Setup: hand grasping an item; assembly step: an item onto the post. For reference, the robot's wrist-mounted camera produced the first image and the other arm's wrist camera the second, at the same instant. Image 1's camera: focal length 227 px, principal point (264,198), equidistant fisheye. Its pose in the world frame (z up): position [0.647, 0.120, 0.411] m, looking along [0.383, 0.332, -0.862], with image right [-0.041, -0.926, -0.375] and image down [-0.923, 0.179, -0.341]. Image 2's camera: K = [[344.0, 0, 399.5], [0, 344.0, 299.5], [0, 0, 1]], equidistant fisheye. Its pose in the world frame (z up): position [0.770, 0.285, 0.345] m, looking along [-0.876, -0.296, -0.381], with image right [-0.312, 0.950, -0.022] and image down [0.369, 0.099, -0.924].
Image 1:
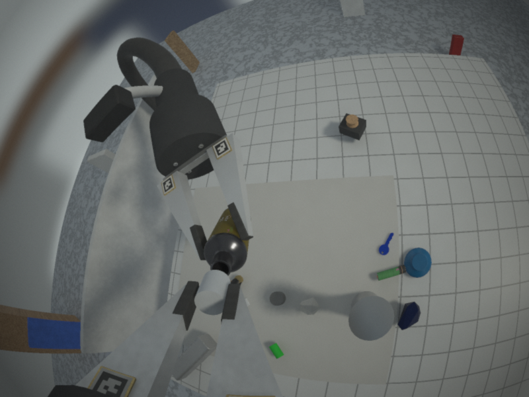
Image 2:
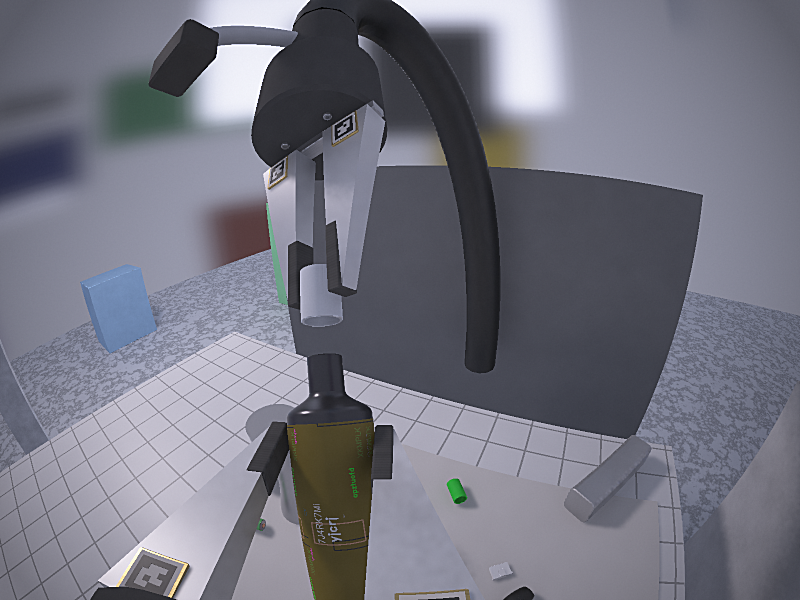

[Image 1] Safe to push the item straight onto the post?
Yes. It's lined up and straight, so guide it straight on.
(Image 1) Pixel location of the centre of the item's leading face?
(216,281)
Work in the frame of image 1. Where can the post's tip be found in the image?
(220,269)
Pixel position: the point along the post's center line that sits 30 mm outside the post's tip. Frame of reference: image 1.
(213,293)
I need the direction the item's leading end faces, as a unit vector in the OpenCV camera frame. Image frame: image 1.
[-0.02, -0.22, 0.97]
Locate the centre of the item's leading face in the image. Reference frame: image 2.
(322,321)
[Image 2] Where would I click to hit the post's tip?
(324,356)
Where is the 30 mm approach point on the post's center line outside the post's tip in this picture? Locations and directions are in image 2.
(320,292)
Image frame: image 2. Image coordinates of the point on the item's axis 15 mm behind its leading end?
(320,290)
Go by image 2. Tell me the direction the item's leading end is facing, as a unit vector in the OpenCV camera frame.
[0.12, 0.94, -0.31]
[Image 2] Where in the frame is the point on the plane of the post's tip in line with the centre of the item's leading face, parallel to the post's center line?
(324,356)
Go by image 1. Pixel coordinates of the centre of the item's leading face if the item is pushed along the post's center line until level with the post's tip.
(220,269)
